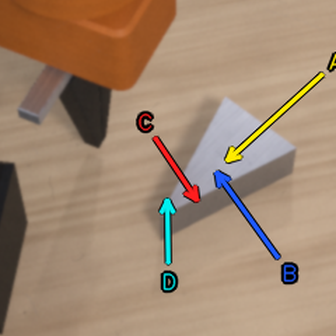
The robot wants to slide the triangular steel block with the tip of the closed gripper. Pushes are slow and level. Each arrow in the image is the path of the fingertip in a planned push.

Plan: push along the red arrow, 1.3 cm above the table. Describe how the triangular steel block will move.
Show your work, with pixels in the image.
The push goes from [155, 138] to [196, 199].
In the image, it goes mostly down.
The center of mass is at [227, 165]. Projected to the push's height, it's at [227, 160].
The push's line passes left of the center of mass.
Pushing down, left of the center of mass, turns it counterclockwise.
Answer: It slides, and turns counterclockwise by about 25° (seen from above).
